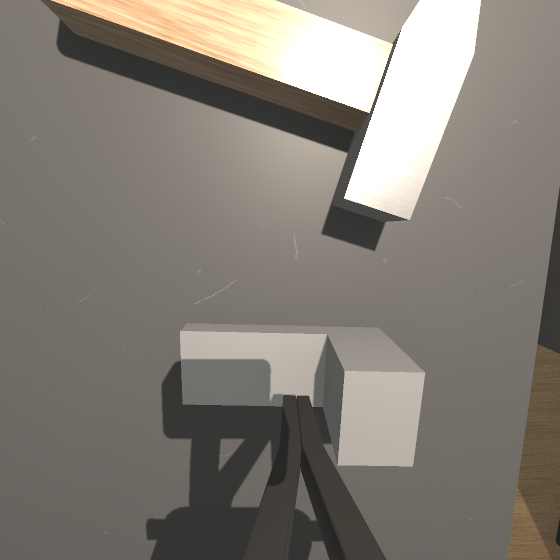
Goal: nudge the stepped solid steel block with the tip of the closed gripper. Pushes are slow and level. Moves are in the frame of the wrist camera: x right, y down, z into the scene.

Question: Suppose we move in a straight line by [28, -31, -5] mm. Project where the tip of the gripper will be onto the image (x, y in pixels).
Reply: [360, 339]

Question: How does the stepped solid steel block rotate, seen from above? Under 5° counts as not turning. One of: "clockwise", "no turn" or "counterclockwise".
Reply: clockwise

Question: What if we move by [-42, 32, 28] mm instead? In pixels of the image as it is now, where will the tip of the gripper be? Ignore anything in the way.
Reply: [216, 439]

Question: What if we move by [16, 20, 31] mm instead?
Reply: [320, 416]

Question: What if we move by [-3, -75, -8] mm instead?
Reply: [288, 237]
